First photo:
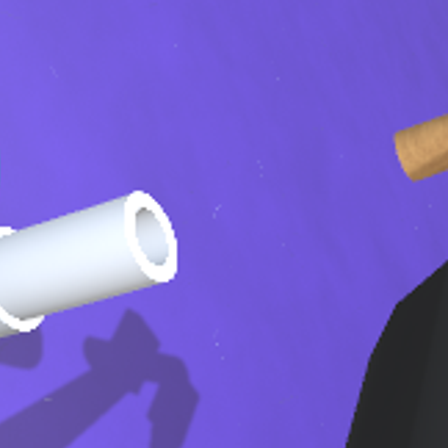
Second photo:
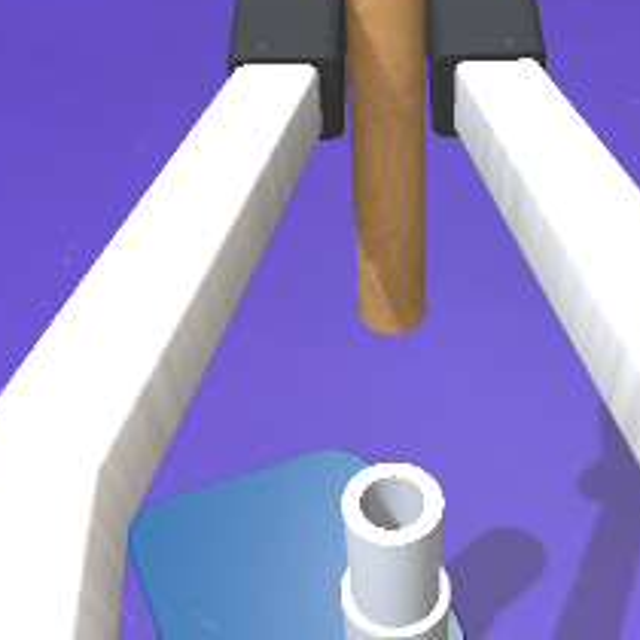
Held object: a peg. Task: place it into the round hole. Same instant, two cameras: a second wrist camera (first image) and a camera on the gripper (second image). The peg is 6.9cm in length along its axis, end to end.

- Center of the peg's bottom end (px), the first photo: (405, 156)
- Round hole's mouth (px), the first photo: (151, 236)
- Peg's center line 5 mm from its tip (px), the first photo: (432, 147)
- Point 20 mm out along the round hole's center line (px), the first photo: (243, 207)
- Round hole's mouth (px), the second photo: (392, 502)
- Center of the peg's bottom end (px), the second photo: (392, 309)
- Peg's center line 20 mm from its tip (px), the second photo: (389, 204)
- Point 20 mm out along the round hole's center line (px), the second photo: (390, 438)
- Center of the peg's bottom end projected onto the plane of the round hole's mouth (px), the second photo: (397, 502)
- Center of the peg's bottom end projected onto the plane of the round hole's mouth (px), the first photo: (153, 240)

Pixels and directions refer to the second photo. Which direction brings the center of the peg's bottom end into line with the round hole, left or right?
Left

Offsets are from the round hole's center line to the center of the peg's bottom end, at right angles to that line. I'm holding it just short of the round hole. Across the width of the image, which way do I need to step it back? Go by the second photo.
To the left.

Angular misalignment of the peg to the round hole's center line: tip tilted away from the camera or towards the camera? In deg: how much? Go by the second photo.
0°

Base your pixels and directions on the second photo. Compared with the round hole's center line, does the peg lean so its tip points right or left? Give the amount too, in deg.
0°
